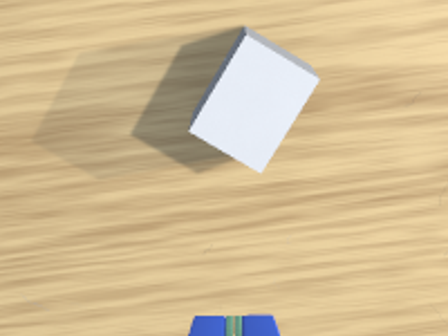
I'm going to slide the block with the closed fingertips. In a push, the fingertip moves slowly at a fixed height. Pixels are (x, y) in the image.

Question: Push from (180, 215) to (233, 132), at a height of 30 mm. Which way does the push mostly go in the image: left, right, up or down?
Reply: up

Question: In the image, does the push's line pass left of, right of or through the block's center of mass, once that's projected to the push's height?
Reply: Through it

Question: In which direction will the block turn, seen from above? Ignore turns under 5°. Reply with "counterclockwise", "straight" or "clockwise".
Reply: straight
